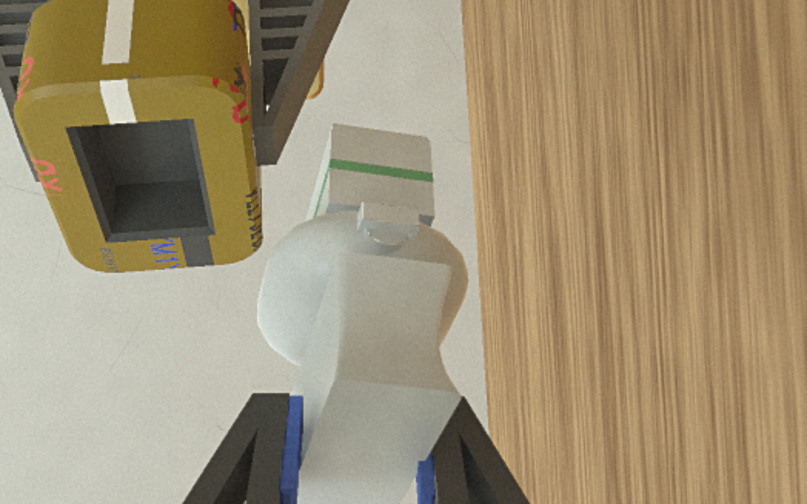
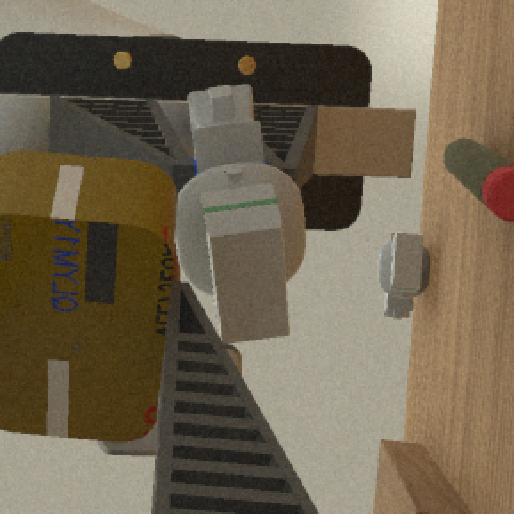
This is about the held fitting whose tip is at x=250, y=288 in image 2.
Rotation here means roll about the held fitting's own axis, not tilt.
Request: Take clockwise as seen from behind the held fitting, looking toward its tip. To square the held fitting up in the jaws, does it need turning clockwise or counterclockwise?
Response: Counterclockwise
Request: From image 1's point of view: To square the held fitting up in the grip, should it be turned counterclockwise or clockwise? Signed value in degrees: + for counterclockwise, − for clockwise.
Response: 11
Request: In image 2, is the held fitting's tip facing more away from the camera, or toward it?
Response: Toward
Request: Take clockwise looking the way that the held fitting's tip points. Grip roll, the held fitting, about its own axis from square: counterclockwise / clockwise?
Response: Clockwise
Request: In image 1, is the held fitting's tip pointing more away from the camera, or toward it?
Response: Away
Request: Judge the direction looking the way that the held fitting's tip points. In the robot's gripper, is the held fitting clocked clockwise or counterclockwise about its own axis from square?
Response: Clockwise
